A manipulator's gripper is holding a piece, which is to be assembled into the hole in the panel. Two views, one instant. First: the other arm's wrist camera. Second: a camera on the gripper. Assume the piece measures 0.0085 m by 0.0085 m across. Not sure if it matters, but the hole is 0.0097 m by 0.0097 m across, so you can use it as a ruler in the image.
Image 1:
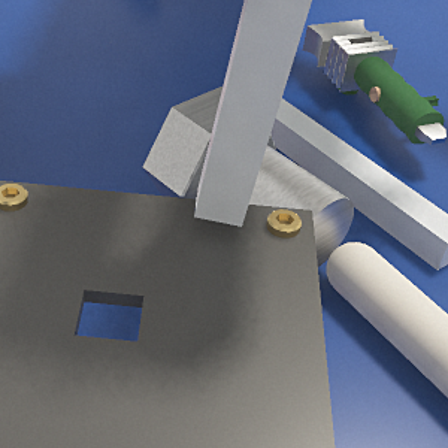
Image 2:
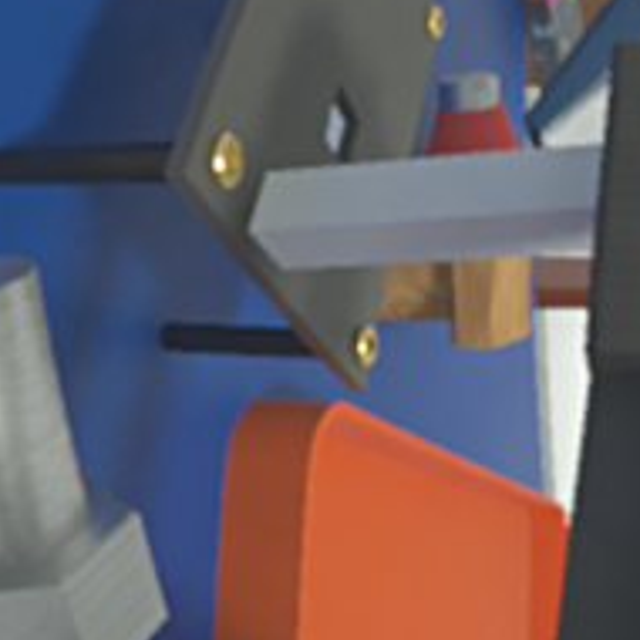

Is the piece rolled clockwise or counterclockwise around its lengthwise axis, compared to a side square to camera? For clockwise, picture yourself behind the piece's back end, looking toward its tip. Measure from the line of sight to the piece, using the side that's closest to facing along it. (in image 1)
counterclockwise
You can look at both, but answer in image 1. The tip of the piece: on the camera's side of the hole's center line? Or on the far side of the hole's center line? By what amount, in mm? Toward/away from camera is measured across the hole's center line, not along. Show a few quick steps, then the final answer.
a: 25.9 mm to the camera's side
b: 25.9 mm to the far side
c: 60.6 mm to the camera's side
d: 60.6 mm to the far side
Image 1: tip at (219, 206), hole at (110, 314)
Image 2: tip at (274, 221), hole at (343, 128)
Let g be the gap along the axis, d the offset away from image 1's camera, and s the offset to the right in image 1
s ≈ 16.6 mm
In image 1 it looks 19.5 mm out along the axis: 0.68 g + 0.73 d - 0.07 s = 19.5
In image 2 it looks -9.1 mm out along the axis: 0.92 g - 0.24 d - 0.32 s = -9.1
Solving: g = 2.6 mm, d = 25.9 mm
So: b
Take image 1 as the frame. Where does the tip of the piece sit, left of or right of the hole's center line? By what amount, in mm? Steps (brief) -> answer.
Tip at (219, 206), hole at (110, 314)
Gap along the axis ≈ 2.5 mm
Pushed straight in, it lands at (217, 217)
Its miss has a component of 98.6 px right
Scale that way ≈ 5.95 px/mm
Offset = 98.6 / 5.95 = 16.6 mm
So: 16.6 mm right
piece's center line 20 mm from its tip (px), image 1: (245, 111)
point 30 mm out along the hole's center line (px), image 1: (112, 158)
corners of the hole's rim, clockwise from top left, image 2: (339, 82), (360, 121), (347, 173), (325, 135)
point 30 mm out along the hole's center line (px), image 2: (537, 122)
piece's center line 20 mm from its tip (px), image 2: (419, 210)
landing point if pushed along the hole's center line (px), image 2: (256, 221)
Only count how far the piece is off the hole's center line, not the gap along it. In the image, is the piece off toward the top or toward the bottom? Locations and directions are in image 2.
Bottom
